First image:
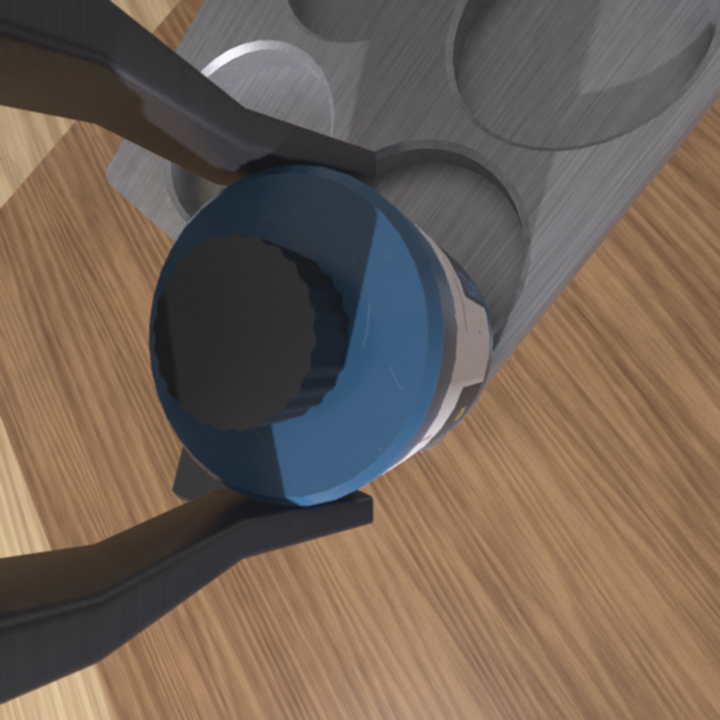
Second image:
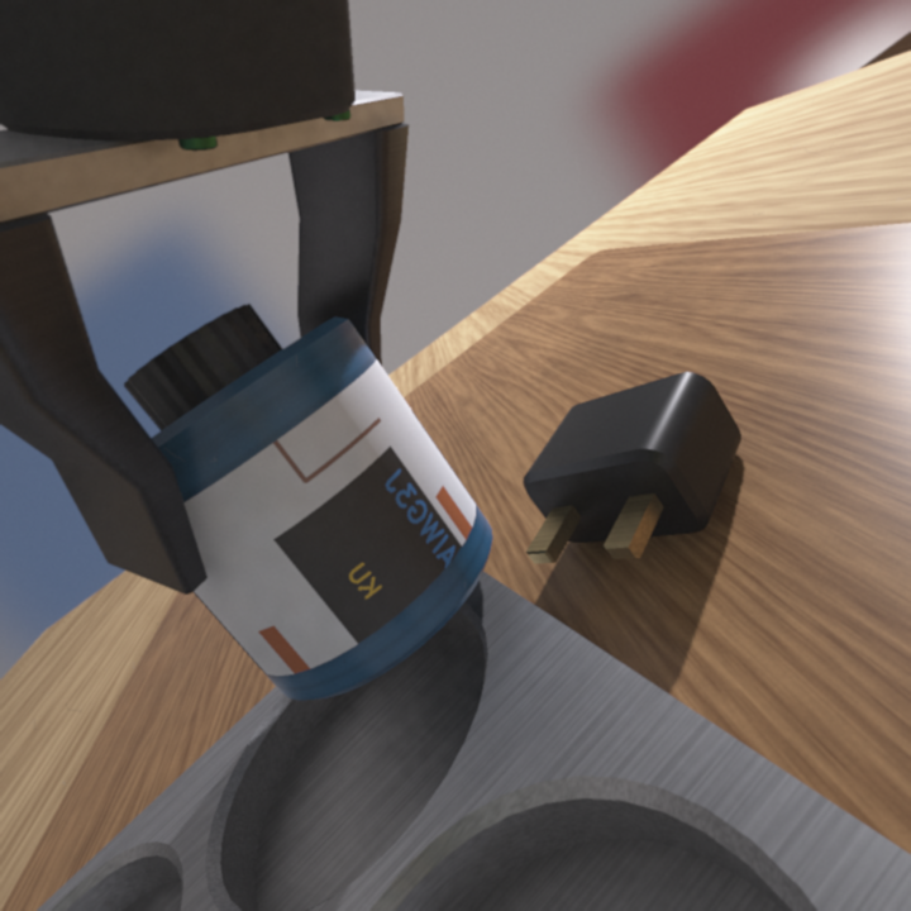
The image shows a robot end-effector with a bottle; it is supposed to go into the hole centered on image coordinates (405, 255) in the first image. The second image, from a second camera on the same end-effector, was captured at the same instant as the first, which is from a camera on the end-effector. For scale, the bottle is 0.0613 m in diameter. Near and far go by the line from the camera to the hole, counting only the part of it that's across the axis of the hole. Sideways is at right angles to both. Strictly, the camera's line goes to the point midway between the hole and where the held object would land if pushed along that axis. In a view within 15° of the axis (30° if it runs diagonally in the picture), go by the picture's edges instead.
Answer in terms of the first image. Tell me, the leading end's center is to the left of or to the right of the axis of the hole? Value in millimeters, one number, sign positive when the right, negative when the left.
-4

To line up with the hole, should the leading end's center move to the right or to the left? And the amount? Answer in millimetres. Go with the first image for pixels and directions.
right, 4 mm

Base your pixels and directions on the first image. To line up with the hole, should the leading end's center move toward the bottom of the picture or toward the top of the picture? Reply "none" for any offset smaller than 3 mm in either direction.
up

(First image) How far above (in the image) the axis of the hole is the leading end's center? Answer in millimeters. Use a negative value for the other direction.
-28

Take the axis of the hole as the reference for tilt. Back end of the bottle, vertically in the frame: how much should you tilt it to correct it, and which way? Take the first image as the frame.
5°, up

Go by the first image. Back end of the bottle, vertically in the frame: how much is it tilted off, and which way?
5°, down

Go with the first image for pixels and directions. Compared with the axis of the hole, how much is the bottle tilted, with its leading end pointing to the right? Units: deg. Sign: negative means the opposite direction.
1
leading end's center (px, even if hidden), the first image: (386, 344)
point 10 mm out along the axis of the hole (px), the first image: (395, 246)
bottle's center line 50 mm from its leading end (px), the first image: (302, 338)
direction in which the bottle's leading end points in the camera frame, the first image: [0.38, 0.00, 0.92]
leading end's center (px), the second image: (388, 602)
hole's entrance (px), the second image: (345, 728)
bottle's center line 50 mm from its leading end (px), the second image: (258, 434)
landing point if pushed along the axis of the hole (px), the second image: (407, 622)
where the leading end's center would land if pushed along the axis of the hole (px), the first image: (394, 346)
